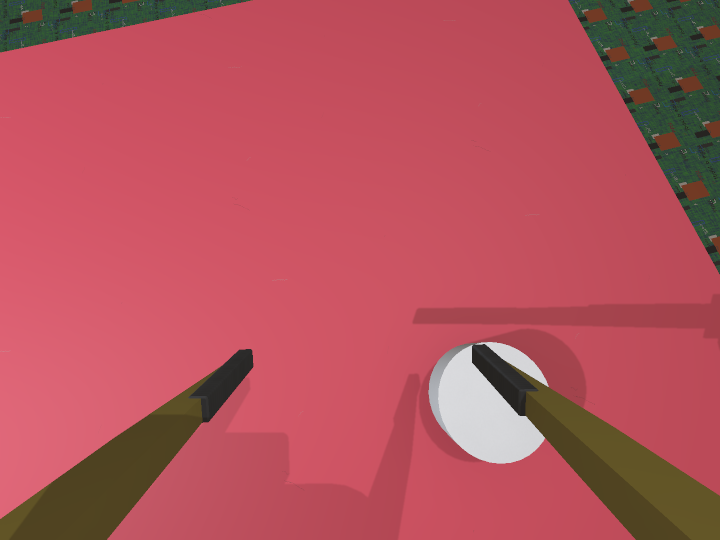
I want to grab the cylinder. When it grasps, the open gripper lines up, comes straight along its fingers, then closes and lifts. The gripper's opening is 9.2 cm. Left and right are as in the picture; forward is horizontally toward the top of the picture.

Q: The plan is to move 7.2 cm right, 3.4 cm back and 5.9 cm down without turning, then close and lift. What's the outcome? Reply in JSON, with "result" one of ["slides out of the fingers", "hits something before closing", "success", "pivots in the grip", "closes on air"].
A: {"result": "success"}
